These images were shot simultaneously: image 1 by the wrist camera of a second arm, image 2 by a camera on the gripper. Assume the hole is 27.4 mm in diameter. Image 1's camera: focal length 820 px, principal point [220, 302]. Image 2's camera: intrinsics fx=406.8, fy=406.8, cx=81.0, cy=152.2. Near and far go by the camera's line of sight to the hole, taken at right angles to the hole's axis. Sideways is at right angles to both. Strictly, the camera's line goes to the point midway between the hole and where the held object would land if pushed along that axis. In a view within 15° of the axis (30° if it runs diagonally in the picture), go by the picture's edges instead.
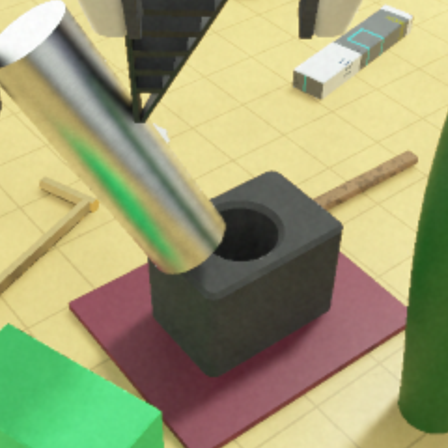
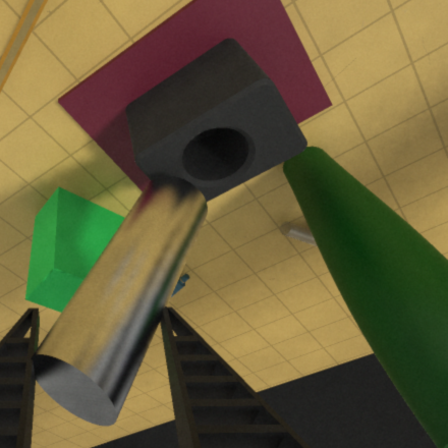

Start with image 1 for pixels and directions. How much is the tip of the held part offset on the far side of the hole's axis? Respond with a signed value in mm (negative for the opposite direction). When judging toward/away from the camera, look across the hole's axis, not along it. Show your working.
Image 1: tip at [189, 241], hole at [240, 229]
Image 2: tip at [174, 203], hole at [216, 158]
Let g be the gap along the axis, d the offset away from image 1's camera, and s the offset to the right in image 1
s ≈ -17.4 mm
In image 1 it looks -4.4 mm out along the axis: 0.73 g + 0.68 d + 0.03 s = -4.4
In image 2 it looks 10.3 mm out along the axis: 0.65 g - 0.68 d + 0.35 s = 10.3
Solving: g = 9.1 mm, d = -15.4 mm
=> -15.4

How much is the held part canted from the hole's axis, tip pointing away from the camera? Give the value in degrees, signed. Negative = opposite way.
-2

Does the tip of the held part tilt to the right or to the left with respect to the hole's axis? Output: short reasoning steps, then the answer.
Tip at [189, 241]
50 mm back along its center line: [100, 131]
If it were straight, that would be at [184, 115]
The difference has a component of 85.9 px to the left
At about 3.47 px/mm, that's 85.9 / 3.47 = 24.8 mm
Its back end leans asin(24.8 / 50) = 30° that way, so its tip points to the right
=> right
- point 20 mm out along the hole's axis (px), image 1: [241, 185]
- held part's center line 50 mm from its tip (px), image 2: [125, 292]
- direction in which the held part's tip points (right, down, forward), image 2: [0.49, -0.50, 0.71]
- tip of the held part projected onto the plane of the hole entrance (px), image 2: [170, 188]
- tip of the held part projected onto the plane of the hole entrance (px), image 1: [189, 261]

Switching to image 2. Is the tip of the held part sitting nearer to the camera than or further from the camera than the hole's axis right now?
further

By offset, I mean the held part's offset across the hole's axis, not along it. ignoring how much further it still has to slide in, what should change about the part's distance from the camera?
make it closer
